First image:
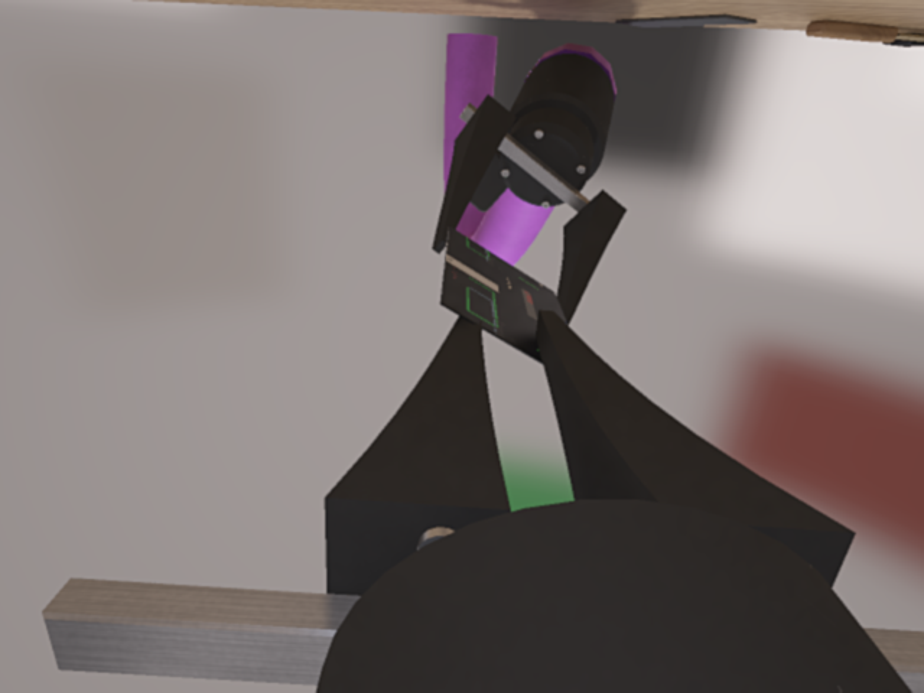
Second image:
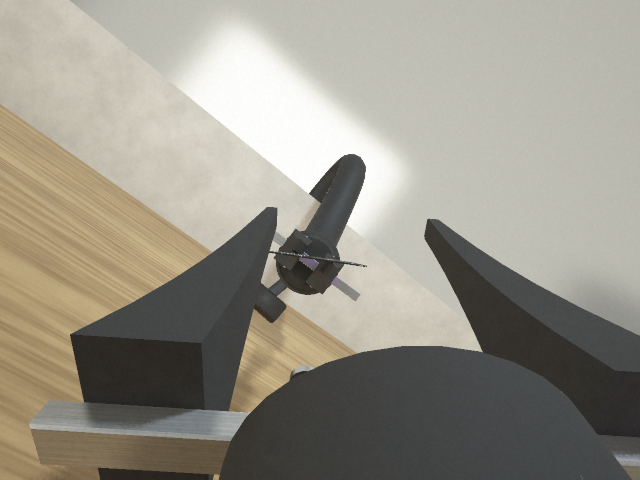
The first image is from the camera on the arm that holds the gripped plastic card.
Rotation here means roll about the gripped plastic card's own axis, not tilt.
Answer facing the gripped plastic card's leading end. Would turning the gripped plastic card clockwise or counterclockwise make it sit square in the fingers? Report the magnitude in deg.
28° clockwise

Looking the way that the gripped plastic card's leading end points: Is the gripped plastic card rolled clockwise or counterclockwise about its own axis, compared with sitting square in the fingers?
Clockwise

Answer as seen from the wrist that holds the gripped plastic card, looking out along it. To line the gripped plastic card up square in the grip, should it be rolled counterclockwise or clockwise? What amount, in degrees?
28° counterclockwise

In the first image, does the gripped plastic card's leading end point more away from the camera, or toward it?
Away

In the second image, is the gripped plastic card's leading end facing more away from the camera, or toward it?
Toward

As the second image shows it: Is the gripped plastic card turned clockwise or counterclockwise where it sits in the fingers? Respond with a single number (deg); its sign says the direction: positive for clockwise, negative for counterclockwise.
-28
